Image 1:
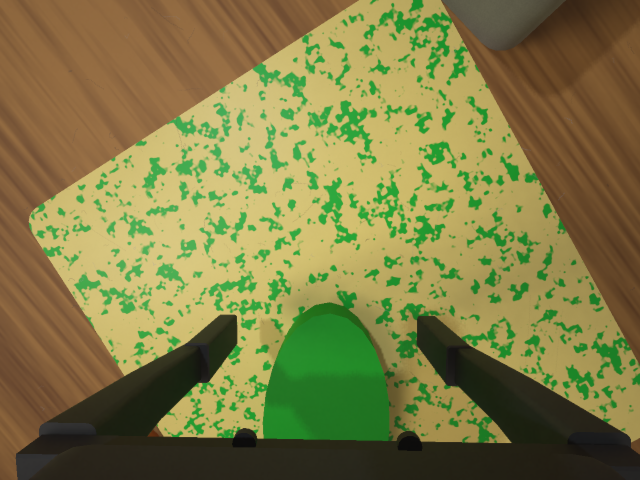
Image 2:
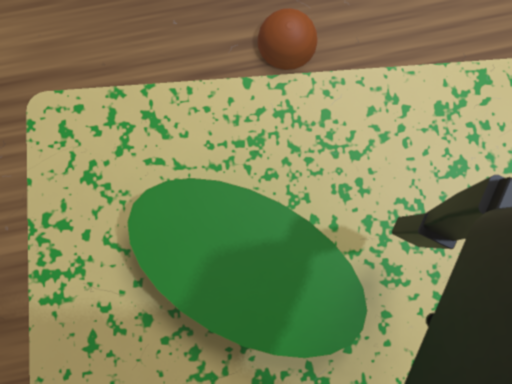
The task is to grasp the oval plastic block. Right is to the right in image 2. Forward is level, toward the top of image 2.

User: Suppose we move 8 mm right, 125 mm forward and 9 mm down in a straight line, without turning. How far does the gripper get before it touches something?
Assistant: All the way
